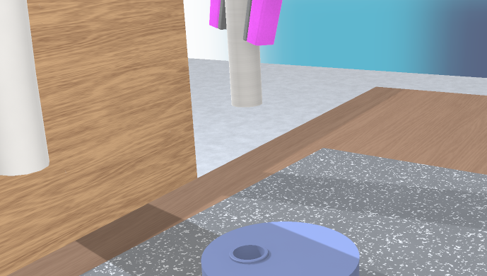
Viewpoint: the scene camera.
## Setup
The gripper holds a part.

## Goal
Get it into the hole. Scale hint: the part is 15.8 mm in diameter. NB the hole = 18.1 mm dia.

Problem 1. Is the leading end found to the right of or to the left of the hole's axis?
right
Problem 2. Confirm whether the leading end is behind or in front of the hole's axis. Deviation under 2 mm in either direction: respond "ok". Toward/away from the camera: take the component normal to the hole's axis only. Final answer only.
in front
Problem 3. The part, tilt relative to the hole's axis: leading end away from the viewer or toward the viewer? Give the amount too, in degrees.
toward, 1°
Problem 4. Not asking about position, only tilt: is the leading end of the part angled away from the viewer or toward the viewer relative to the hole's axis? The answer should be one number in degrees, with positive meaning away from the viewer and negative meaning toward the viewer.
-1
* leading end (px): (247, 103)
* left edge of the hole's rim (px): (232, 253)
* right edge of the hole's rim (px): (264, 251)
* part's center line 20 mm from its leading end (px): (244, 64)
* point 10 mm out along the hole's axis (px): (248, 236)
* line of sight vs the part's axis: 78°
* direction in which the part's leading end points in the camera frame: [0.04, 0.95, 0.32]
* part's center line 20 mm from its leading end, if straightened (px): (245, 64)
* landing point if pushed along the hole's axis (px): (254, 254)
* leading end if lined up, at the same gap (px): (241, 102)
